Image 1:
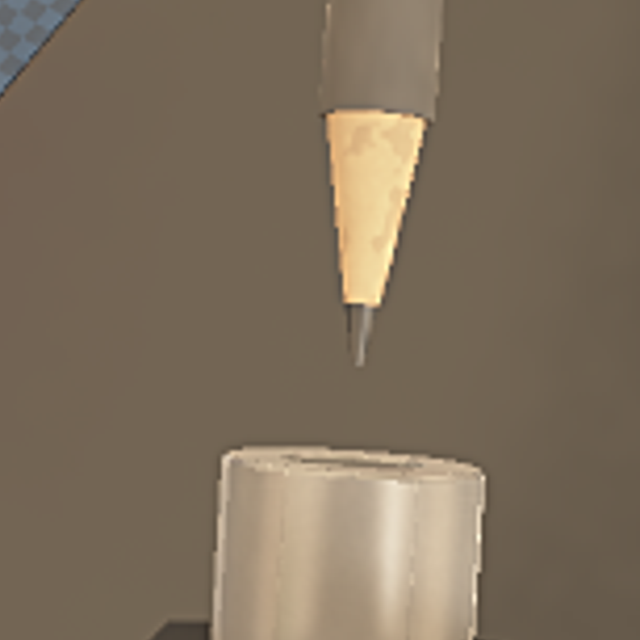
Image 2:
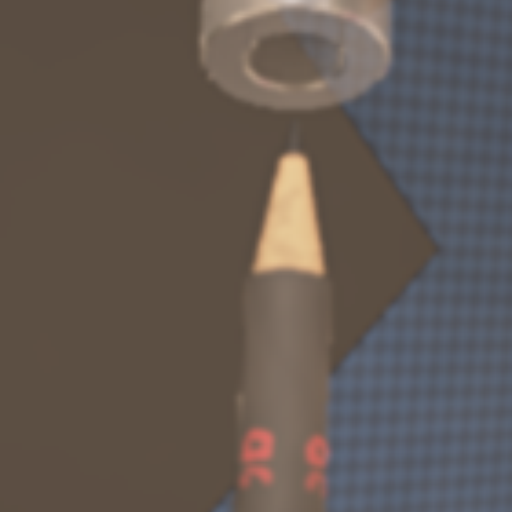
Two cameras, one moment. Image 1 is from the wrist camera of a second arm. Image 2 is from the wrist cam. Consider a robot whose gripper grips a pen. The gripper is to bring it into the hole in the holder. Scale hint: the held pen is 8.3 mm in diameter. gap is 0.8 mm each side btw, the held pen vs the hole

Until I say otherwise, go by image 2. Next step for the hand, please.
It's lined up and straight, so slide it straight in.
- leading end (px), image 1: (357, 365)
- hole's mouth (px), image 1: (352, 460)
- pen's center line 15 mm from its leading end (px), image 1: (373, 157)
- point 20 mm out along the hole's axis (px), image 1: (370, 184)
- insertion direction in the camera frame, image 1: [-0.06, 1.00, 0.06]
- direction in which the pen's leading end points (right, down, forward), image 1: [-0.07, 1.00, 0.05]
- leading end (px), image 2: (295, 122)
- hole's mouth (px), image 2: (294, 62)
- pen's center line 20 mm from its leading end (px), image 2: (287, 307)
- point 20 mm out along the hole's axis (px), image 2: (290, 241)
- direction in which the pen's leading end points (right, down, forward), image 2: [0.06, -0.94, 0.33]
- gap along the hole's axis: 6.9 mm
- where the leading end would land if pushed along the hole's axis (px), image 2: (296, 62)
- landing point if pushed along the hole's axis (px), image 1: (351, 460)
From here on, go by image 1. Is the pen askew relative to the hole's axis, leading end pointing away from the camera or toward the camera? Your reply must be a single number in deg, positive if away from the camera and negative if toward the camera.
-1
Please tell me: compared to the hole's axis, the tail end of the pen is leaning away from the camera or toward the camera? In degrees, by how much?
away, 1°
